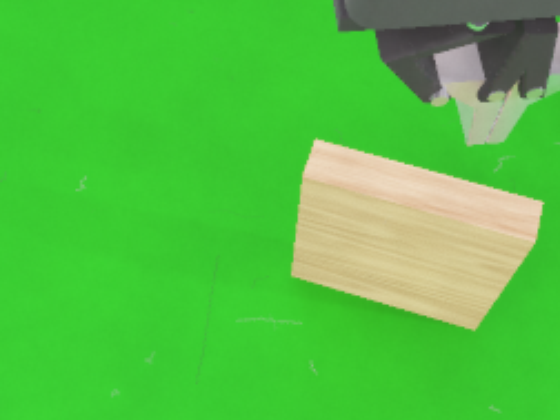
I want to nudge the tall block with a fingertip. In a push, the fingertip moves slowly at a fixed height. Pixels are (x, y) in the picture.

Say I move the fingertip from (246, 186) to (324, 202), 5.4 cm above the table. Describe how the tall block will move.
It slides along with almost no turn.
